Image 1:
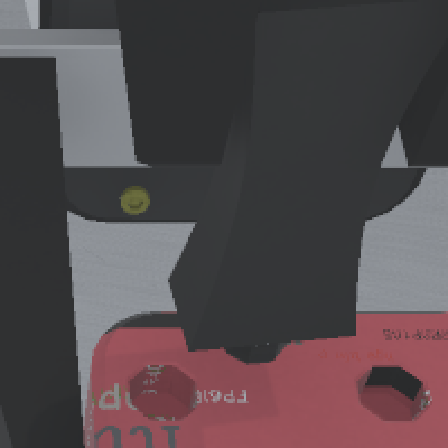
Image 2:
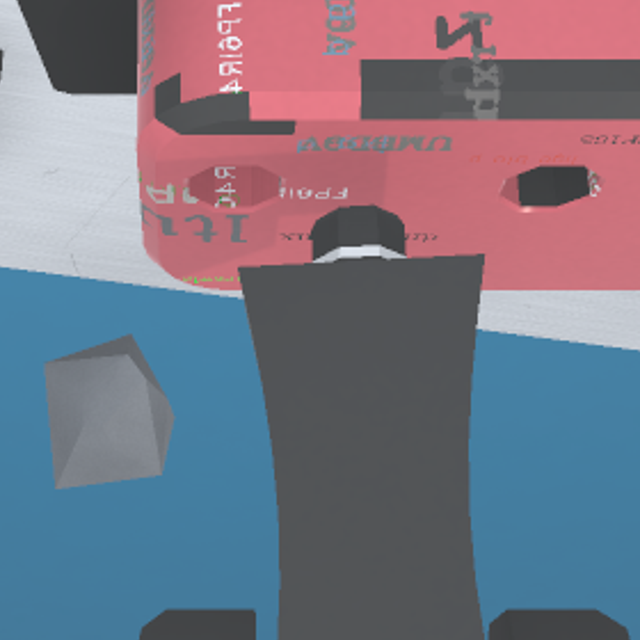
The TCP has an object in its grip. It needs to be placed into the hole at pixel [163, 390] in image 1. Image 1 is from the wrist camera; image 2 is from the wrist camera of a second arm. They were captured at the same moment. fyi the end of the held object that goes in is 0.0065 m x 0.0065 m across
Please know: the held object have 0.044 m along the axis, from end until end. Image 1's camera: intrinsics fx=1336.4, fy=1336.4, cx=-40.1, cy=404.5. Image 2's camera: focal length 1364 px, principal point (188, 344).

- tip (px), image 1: (251, 341)
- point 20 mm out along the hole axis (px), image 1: (190, 264)
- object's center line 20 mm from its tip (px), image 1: (287, 198)
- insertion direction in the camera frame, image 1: [0.01, 0.57, 0.82]
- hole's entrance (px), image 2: (234, 189)
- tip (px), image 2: (357, 225)
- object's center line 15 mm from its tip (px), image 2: (367, 420)
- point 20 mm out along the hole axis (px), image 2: (238, 445)
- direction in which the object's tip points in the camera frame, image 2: [0.00, -0.91, 0.41]
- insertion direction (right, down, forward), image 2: [0.00, -0.93, 0.36]
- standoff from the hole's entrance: 4.5 mm
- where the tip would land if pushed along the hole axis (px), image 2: (354, 170)
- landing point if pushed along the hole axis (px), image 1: (244, 367)
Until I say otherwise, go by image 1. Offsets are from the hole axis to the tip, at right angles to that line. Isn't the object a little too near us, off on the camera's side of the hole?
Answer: No
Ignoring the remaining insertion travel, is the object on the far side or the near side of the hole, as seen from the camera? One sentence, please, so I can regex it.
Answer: It is on the far side.
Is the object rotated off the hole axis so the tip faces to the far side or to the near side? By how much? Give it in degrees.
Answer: 3 deg to the near side
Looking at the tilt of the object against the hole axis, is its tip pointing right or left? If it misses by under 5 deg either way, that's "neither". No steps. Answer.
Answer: neither
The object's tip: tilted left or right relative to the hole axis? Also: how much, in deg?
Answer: 1 deg right
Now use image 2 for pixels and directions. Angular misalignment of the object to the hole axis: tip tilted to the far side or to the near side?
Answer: far side
